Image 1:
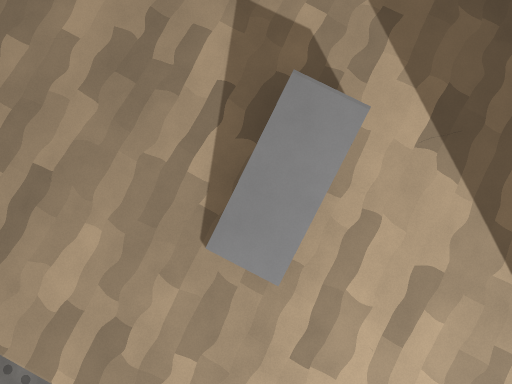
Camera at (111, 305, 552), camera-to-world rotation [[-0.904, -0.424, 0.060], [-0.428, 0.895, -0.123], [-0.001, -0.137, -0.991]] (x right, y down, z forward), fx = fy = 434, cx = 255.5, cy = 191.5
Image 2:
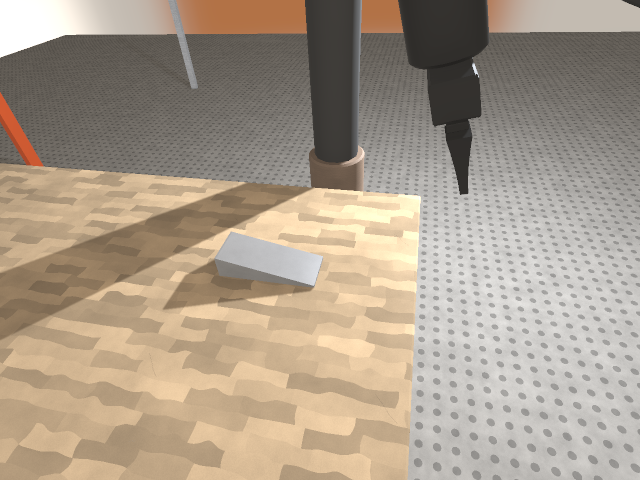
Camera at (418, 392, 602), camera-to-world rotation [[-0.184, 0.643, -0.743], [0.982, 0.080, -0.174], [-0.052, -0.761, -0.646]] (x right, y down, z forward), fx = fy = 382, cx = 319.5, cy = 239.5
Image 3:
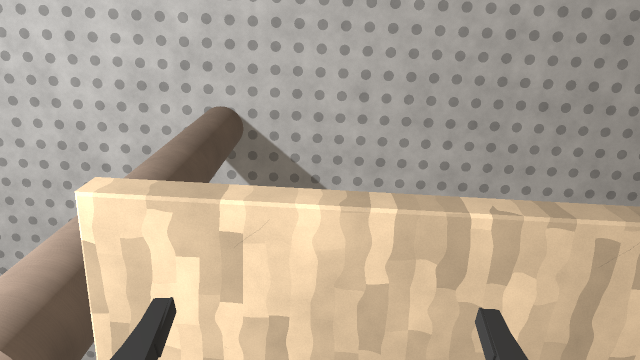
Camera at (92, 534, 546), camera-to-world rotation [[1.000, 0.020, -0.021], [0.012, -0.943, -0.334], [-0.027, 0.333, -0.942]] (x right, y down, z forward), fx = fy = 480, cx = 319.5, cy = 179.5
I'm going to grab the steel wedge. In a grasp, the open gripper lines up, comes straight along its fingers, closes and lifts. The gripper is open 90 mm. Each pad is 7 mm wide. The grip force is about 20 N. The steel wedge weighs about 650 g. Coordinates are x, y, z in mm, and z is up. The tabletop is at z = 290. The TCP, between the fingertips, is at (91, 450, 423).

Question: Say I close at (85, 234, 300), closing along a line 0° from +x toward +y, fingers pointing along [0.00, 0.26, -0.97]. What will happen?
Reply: A finger hits the steel wedge on the way in.
